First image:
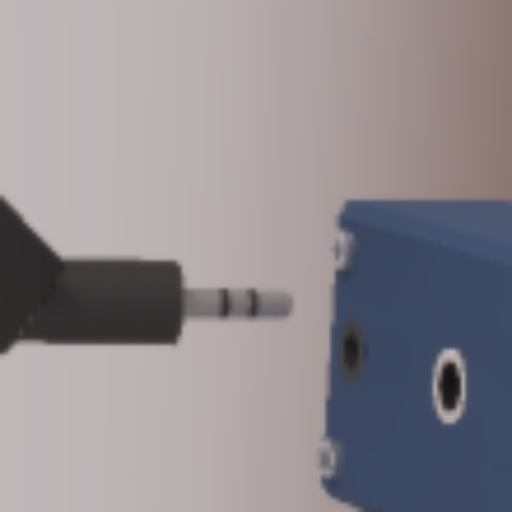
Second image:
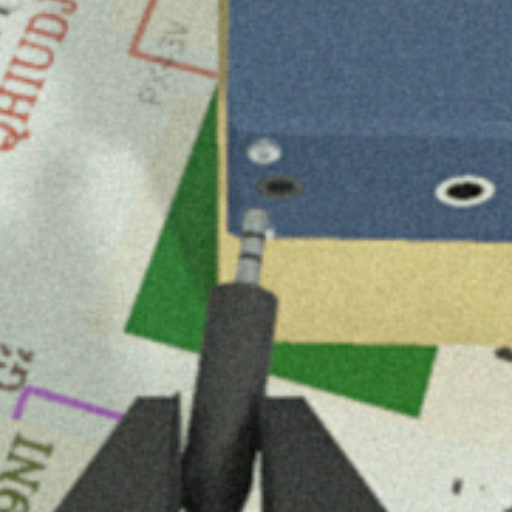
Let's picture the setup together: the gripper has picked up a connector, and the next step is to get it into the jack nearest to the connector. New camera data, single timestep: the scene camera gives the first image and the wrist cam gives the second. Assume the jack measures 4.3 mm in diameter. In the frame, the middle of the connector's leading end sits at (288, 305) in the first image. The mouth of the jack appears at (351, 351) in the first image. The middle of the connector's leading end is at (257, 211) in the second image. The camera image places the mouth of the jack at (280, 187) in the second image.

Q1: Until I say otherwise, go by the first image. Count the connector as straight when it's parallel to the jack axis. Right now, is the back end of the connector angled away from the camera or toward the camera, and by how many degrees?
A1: Away from the camera, 6.9 degrees
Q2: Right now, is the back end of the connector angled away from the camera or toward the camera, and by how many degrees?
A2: Away from the camera, 6.9 degrees
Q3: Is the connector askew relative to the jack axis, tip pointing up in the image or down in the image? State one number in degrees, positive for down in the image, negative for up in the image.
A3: 0.8
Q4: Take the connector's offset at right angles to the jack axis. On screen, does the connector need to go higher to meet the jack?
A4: No
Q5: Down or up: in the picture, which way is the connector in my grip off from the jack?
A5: up
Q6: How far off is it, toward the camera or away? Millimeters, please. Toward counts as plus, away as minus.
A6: -3 mm
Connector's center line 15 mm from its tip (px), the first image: (165, 302)
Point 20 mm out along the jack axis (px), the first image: (194, 351)
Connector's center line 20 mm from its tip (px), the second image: (238, 335)
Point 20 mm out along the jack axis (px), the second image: (279, 307)
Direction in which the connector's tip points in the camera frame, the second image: [0.14, -0.90, 0.41]
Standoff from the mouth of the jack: 7 mm
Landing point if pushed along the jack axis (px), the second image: (258, 170)
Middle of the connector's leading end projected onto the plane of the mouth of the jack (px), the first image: (342, 305)
